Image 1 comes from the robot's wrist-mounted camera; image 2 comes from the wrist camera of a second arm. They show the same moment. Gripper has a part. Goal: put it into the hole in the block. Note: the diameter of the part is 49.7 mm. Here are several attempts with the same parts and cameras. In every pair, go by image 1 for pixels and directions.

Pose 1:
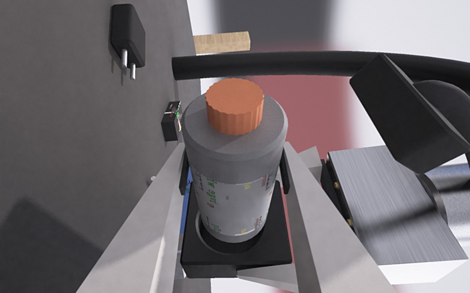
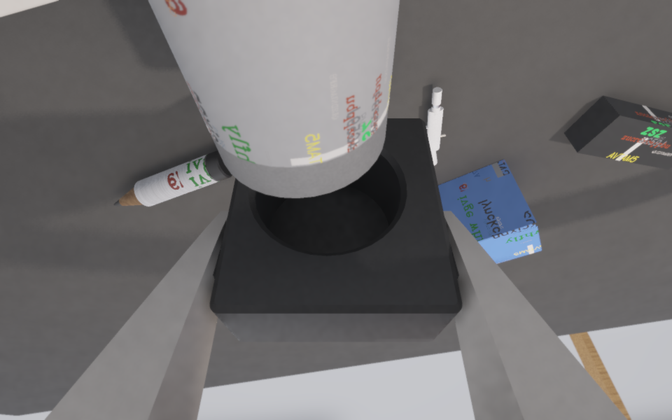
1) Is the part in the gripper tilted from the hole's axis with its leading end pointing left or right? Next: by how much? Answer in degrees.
left, 1 degree
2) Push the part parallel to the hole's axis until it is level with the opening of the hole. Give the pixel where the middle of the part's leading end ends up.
[234, 227]
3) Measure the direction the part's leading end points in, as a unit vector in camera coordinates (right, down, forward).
[-0.01, 0.65, 0.76]
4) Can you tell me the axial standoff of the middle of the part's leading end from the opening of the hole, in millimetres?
28 mm

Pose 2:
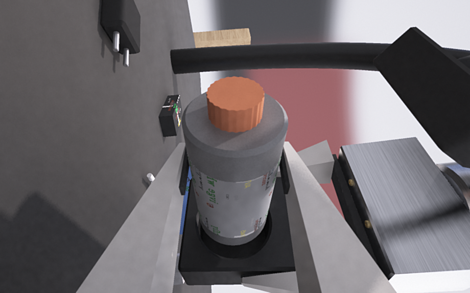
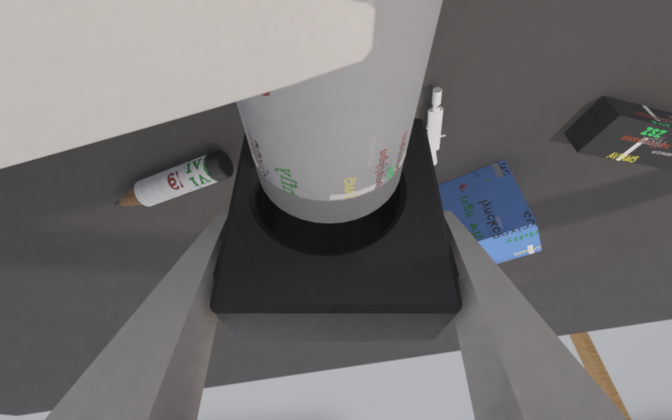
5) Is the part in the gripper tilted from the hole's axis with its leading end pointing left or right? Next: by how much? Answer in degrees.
left, 1 degree
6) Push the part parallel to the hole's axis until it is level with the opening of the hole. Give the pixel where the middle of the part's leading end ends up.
[233, 219]
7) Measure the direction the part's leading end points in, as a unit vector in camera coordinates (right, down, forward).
[-0.02, 0.68, 0.74]
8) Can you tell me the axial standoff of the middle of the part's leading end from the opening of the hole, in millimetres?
10 mm

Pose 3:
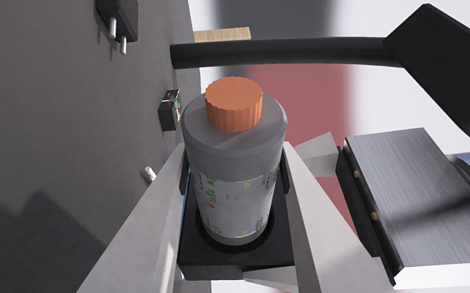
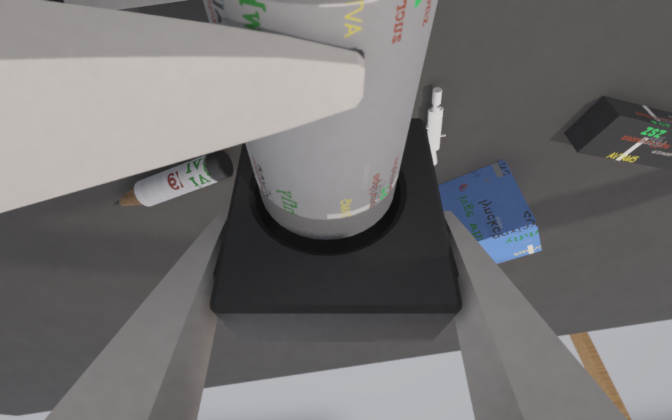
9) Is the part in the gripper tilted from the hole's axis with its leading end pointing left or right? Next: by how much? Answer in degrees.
0 degrees
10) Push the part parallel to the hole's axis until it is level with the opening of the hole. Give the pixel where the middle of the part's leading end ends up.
[234, 213]
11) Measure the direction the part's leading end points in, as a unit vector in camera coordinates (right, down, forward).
[0.00, 0.68, 0.73]
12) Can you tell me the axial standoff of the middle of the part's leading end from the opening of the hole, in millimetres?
0 mm

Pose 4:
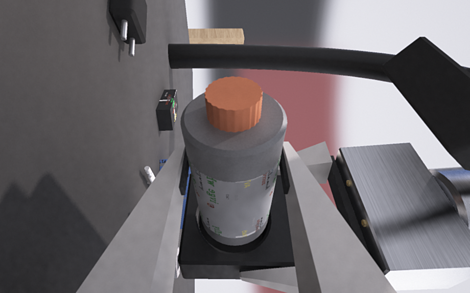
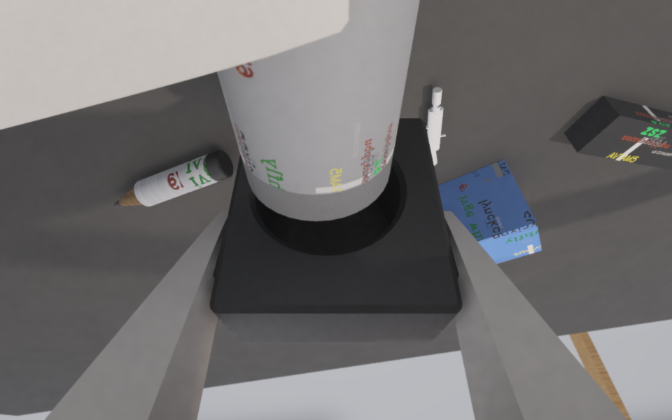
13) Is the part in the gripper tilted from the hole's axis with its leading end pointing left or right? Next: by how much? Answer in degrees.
right, 4 degrees
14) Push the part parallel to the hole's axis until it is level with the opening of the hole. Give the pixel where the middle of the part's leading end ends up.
[233, 219]
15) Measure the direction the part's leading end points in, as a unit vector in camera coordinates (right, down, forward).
[0.00, 0.68, 0.73]
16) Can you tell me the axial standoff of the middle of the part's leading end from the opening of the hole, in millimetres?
10 mm
